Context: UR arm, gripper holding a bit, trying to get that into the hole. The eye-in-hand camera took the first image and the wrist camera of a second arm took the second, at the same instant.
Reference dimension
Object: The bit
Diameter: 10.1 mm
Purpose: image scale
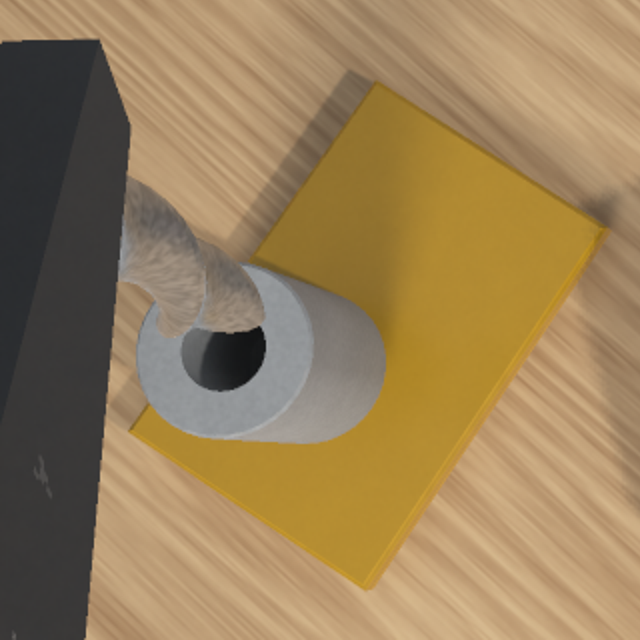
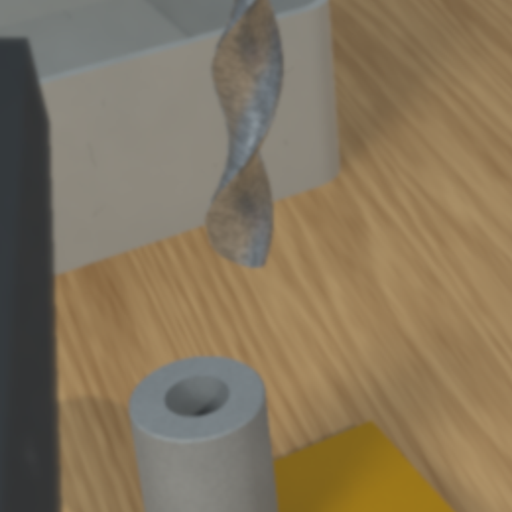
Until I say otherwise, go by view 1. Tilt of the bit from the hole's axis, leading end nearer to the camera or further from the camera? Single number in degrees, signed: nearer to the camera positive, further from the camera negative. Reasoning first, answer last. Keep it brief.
If it were straight, the bit would be seen about 21° from end-on
It's seen about 17° from end-on
Its tail end leans 21 - 17 = 4° nearer to the camera, so its leading end points further from the camera
=> -4

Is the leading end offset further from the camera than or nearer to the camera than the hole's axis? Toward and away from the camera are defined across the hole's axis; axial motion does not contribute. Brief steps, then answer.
View 1: leading end at (217, 310), hole at (223, 349)
View 2: leading end at (238, 253), hole at (197, 396)
Let g be the gap along the axis, d the offset away from view 1's camera, and s the offset downward in view 1
s ≈ -4.0 mm
In view 1 it looks 1.6 mm out along the axis: 0.34 g + 0.94 d + 0.03 s = 1.6
In view 2 it looks 20.0 mm out along the axis: 0.78 g + 0.49 d - 0.39 s = 20.0
Solving: g = 29.1 mm, d = -8.7 mm
=> nearer

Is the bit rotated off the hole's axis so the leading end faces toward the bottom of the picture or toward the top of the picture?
down

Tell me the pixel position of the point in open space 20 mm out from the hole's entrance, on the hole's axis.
(158, 335)

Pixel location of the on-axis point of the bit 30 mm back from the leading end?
(132, 249)

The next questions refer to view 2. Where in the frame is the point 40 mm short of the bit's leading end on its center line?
(250, 10)

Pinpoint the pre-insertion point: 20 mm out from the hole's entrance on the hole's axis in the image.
(183, 294)

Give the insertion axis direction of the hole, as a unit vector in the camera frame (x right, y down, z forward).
[-0.01, 0.86, 0.51]

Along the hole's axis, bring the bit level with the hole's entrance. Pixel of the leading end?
(254, 404)

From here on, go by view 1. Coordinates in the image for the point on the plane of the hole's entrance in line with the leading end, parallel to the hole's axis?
(302, 333)

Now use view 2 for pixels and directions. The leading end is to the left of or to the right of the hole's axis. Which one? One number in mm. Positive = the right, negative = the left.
8.7

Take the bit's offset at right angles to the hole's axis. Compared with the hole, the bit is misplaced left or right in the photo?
Right
